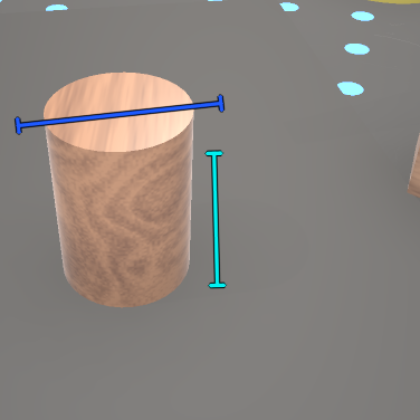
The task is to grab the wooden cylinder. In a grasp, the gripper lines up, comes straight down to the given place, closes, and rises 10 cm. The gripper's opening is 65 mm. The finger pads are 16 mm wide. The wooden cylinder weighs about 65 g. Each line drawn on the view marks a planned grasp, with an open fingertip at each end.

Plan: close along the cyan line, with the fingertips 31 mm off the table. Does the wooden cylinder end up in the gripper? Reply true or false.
false
